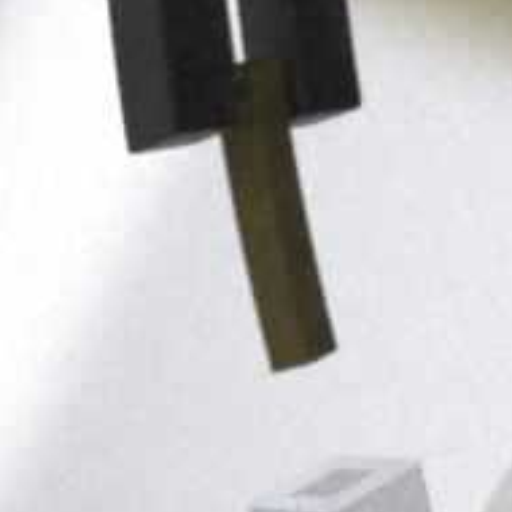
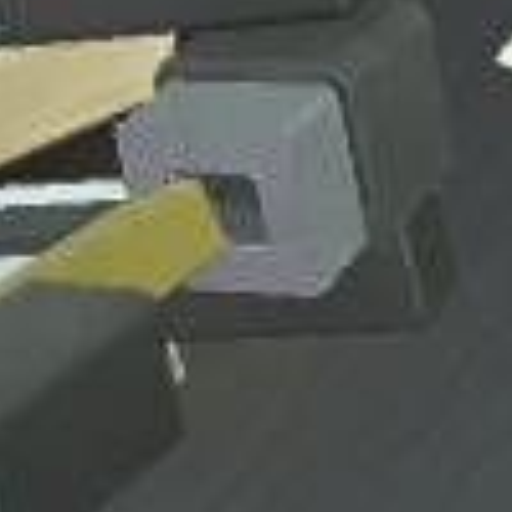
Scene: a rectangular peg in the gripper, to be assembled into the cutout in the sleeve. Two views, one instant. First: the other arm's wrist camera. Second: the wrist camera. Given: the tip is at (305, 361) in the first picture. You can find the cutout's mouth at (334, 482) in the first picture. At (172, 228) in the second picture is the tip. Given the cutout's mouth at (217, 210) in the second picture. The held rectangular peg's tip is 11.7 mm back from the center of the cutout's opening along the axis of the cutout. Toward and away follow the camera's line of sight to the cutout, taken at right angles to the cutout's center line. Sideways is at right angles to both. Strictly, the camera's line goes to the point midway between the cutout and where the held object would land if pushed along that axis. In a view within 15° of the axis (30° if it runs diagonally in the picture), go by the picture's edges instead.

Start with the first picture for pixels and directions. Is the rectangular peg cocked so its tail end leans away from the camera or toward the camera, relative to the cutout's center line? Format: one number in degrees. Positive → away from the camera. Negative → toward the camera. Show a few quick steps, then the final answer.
If it were straight, the rectangular peg would be seen about 79° from end-on
It's seen about 85° from end-on
Its tail end leans 85 - 79 = 6° away from the camera, so its tip points toward the camera
So: 6
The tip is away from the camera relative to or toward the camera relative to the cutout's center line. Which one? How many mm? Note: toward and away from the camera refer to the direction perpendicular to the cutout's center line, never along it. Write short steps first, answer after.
The first picture: tip at (305, 361), cutout at (334, 482)
The second picture: tip at (172, 228), cutout at (217, 210)
Let g be the gap along the axis, d the offset away from the first picture's camera, and s the offset to the right in the first picture
s ≈ -0.5 mm
In the first picture it looks 12.9 mm out along the axis: 0.96 g + 0.28 d = 12.9
In the second picture it looks 3.2 mm out along the axis: 0.64 g - 0.76 d - 0.1 s = 3.2
Solving: g = 11.8 mm, d = 5.8 mm
So: away, 5.8 mm
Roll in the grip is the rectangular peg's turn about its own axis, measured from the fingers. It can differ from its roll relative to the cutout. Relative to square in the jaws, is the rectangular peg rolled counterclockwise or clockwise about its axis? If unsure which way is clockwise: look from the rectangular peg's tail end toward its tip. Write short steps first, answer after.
Across its tip, its midline runs from (284, 367) to (327, 356)
Square in the fingers, that would run from (289, 365) to (322, 358)
So it's rolled about 19° counterclockwise
So: counterclockwise
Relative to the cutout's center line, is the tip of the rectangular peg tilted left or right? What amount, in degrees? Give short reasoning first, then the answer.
Tip at (305, 361)
30 mm back along its center line: (247, 79)
If it were straight, that would be at (271, 72)
The difference has a component of 24.8 px left
At about 9.03 px/mm, that's 24.8 / 9.03 = 2.7 mm
Its tail end leans asin(2.7 / 30) = 5° that way, so its tip points right
So: right, 5 degrees
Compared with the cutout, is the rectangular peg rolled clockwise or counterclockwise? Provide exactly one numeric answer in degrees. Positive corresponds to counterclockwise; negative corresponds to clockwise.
19
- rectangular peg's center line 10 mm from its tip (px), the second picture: (100, 276)
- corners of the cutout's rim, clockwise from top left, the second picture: (165, 172), (254, 177), (269, 248), (181, 242)
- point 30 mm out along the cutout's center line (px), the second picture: (15, 413)
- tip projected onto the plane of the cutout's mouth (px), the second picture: (245, 157)
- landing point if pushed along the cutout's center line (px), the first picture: (326, 468)
